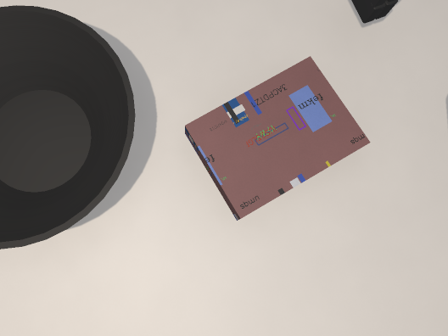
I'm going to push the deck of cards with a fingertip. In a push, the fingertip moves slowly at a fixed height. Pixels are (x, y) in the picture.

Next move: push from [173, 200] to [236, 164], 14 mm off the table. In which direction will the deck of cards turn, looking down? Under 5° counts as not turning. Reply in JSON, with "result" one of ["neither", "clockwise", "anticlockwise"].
{"result": "neither"}
